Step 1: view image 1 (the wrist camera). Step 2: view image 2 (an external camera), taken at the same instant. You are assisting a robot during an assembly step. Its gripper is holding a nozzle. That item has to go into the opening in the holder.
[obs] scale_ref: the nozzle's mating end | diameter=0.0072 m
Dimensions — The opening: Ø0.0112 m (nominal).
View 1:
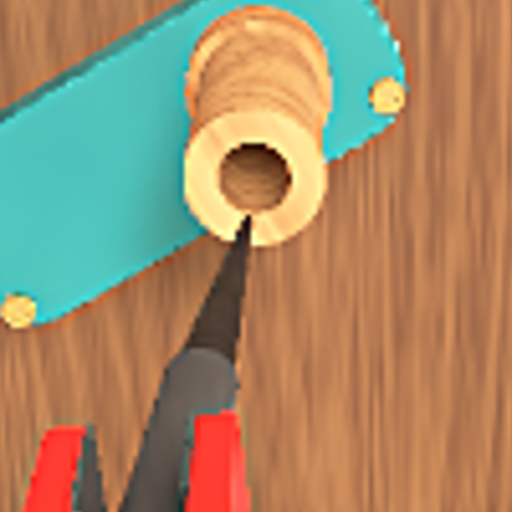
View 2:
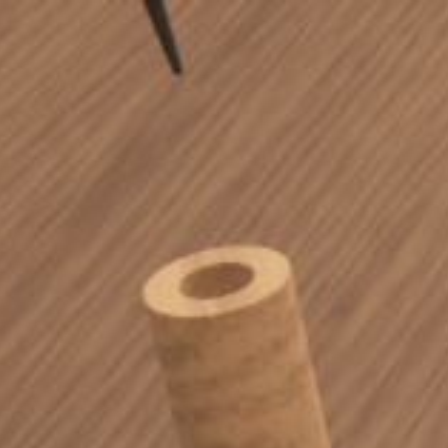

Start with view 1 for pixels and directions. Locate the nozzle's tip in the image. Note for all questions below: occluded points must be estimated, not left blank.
(247, 220)
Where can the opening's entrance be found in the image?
(254, 178)
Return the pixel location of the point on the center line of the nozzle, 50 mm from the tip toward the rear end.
(200, 385)
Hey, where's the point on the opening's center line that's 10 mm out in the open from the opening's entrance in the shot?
(253, 198)
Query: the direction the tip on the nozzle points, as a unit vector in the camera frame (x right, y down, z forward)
[0.02, -0.48, 0.88]
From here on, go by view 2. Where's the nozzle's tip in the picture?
(178, 73)
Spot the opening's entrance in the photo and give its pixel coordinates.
(216, 280)
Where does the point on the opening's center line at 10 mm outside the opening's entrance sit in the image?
(201, 217)
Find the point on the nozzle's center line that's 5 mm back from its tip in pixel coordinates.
(167, 40)
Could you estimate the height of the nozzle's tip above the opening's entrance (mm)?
30.3 mm
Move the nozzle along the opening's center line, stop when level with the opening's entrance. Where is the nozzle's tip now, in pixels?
(224, 269)
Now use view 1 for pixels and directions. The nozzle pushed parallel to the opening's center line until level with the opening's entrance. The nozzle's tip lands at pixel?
(251, 156)
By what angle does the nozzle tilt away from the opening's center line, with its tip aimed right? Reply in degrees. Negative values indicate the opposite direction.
5
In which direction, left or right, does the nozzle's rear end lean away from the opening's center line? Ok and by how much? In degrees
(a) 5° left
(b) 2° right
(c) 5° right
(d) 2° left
a
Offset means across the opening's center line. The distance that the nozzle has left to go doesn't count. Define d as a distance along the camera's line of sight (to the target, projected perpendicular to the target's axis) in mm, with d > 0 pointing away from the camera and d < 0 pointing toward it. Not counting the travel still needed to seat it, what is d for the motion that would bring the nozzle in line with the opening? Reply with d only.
3.4
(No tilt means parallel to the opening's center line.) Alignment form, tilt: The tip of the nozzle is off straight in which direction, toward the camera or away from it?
The tip is off straight by 4° toward the camera.
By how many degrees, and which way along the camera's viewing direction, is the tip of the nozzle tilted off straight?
4° toward the camera
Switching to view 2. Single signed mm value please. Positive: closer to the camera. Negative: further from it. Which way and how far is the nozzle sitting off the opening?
-3.1
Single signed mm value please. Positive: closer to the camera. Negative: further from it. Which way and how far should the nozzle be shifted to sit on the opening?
3.1
